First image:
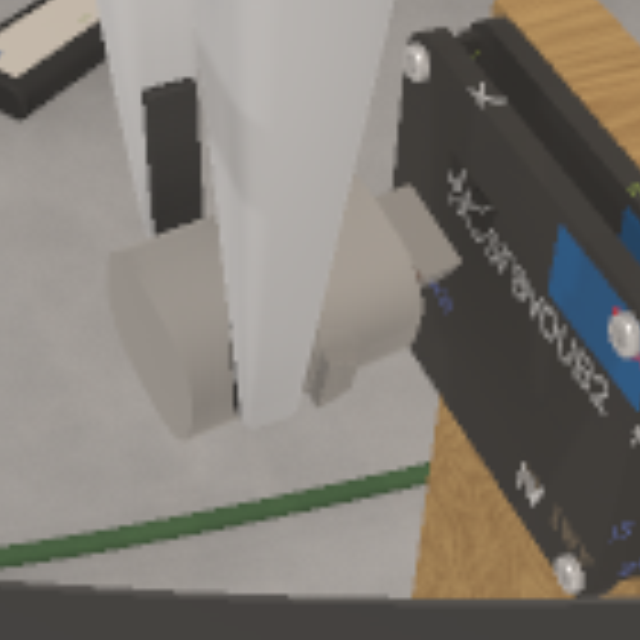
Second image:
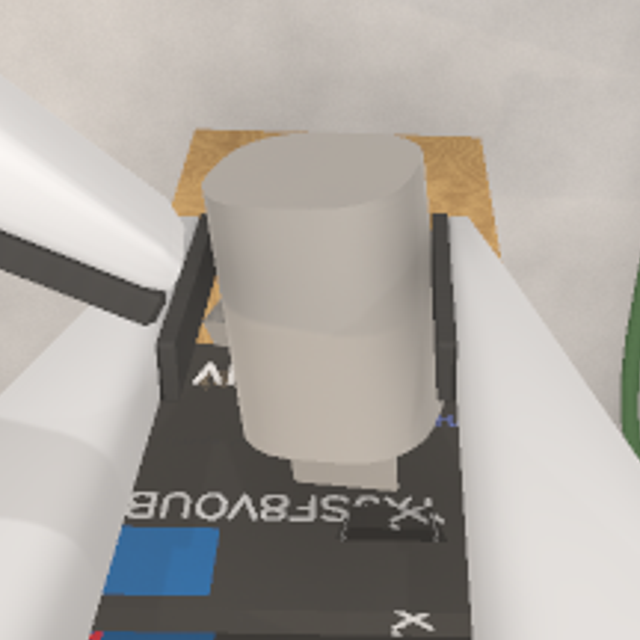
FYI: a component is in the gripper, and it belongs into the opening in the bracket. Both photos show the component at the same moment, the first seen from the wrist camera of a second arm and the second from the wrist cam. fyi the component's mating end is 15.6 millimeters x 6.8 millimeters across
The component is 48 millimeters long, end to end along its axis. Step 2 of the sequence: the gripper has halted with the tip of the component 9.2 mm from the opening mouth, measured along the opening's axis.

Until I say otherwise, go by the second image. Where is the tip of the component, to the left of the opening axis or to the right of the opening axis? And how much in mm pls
left, 5.8 mm

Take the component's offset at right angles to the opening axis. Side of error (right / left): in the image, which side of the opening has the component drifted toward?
Left

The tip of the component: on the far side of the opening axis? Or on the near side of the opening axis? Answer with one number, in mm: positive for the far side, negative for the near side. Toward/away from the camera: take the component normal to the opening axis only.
0.0

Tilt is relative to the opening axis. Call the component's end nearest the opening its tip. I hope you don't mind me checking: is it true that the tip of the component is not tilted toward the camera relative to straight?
No

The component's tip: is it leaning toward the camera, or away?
toward

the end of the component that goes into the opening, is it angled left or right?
right

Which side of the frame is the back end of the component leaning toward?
Left

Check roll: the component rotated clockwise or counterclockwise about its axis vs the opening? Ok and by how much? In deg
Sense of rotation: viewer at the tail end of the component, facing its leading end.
clockwise, 16°

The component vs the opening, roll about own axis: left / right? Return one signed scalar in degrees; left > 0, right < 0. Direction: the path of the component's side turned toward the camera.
16

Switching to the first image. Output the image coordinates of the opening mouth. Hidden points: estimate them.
(470, 198)

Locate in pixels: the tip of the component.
(432, 234)

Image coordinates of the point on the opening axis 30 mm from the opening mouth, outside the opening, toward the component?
(292, 239)

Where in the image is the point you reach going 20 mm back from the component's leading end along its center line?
(318, 280)

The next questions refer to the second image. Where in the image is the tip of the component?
(352, 473)

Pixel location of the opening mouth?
(390, 523)

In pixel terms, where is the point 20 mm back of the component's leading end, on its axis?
(337, 354)

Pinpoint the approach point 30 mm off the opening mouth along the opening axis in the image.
(398, 355)

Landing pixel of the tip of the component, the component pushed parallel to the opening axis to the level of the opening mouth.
(351, 521)

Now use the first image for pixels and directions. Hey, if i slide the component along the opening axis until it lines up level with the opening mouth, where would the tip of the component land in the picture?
(486, 221)

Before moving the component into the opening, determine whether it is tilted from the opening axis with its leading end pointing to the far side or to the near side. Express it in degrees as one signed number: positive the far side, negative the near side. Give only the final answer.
3

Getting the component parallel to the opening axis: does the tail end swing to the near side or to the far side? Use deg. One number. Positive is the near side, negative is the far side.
-3

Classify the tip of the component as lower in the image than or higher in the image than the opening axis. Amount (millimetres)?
lower, 4.1 mm

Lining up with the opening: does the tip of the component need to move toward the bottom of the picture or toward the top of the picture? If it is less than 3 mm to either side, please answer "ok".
up
